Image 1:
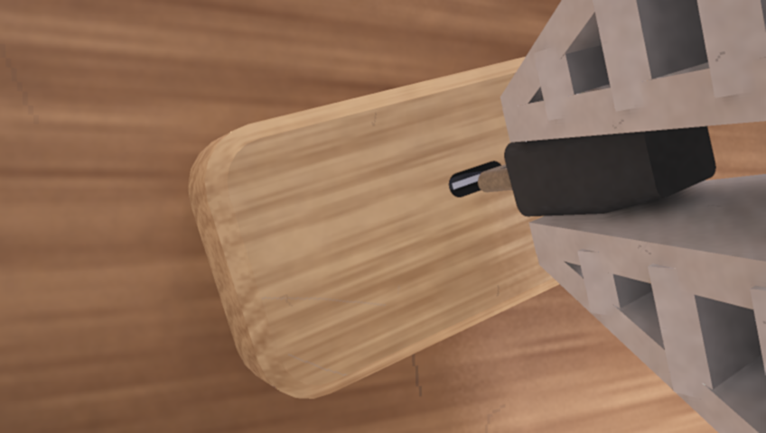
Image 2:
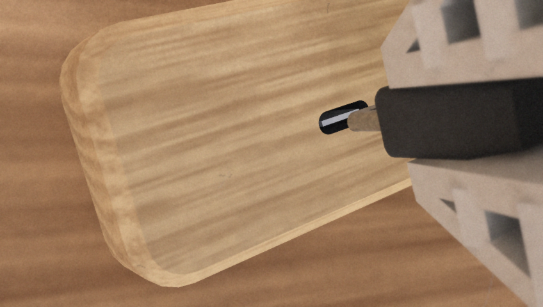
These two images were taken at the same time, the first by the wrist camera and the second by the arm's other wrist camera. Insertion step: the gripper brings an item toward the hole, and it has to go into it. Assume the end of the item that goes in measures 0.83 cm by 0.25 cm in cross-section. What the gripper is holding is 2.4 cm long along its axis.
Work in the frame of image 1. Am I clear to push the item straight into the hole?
Yes. It's lined up and straight, so push it straight in.
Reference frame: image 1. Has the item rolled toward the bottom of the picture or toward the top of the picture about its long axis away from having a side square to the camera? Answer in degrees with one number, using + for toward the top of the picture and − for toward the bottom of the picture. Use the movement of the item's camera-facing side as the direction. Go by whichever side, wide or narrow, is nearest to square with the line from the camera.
-9
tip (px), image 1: [503, 175]
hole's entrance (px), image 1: [477, 178]
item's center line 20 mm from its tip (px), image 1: [641, 157]
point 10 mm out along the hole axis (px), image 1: [530, 172]
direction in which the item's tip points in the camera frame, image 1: [-0.47, 0.03, 0.88]
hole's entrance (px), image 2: [344, 117]
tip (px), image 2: [370, 115]
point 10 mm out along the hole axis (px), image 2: [396, 114]
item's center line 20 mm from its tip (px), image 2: [504, 109]
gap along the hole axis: 5 mm
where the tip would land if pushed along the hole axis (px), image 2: [344, 117]
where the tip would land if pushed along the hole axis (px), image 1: [477, 178]
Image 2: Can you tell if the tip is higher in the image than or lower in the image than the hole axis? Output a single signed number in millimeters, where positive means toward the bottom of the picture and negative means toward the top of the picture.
0
